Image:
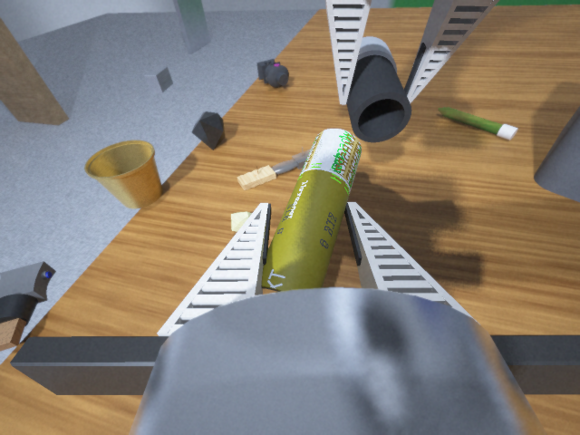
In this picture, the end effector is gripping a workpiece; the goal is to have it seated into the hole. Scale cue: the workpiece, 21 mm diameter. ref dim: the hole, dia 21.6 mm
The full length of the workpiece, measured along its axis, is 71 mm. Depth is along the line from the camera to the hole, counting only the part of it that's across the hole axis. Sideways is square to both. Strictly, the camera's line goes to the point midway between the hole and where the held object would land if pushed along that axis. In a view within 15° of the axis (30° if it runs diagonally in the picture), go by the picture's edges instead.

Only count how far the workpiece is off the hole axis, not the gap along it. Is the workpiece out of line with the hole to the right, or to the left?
left
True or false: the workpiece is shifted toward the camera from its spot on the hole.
True
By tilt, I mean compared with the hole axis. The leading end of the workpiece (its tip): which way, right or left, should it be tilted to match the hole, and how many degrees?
Left, 19.7°
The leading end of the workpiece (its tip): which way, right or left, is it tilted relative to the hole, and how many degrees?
Right, 19.7°
